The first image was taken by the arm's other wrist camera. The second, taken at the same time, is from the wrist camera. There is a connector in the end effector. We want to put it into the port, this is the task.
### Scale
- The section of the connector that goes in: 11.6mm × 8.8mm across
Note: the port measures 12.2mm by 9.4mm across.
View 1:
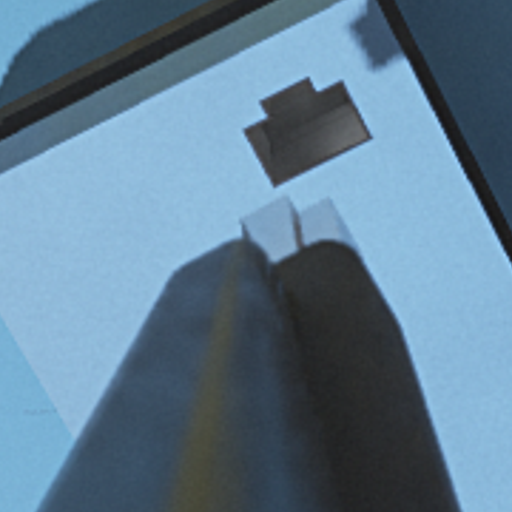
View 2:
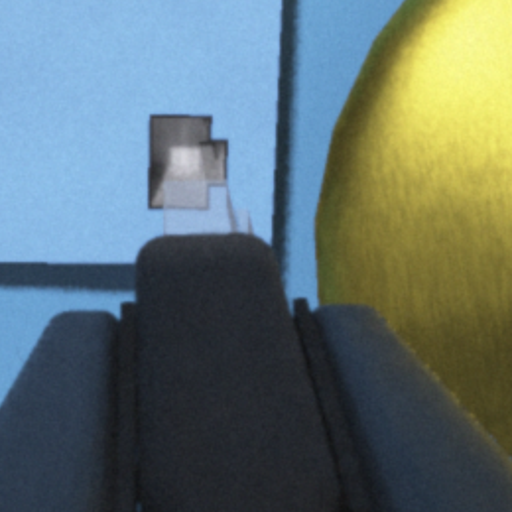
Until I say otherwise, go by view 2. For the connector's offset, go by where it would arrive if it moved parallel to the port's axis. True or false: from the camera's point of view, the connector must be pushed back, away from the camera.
True

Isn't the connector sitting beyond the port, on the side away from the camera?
No

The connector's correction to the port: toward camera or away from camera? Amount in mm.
Away from camera, 4.2 mm.

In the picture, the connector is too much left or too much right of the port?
Too much right

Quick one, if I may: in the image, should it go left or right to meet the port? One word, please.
left

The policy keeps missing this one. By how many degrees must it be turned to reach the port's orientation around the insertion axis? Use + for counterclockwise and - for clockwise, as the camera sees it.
-2°
